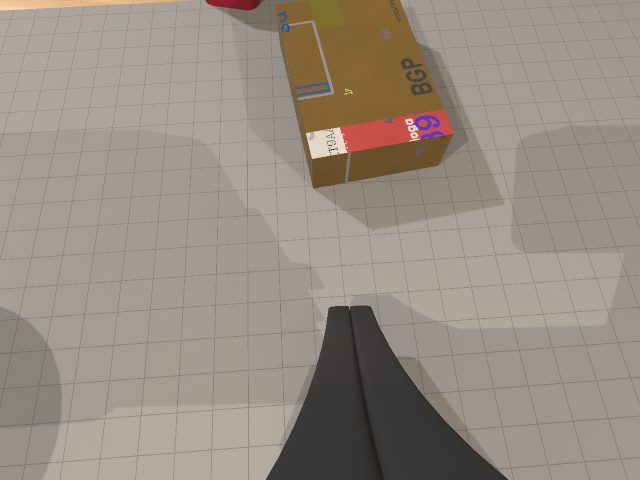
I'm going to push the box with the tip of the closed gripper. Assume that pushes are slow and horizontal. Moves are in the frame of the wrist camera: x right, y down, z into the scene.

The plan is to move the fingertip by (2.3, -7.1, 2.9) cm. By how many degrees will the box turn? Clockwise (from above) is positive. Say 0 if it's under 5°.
-10

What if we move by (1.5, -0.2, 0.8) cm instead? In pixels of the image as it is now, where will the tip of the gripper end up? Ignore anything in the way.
(389, 301)

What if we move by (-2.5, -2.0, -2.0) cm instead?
(265, 253)
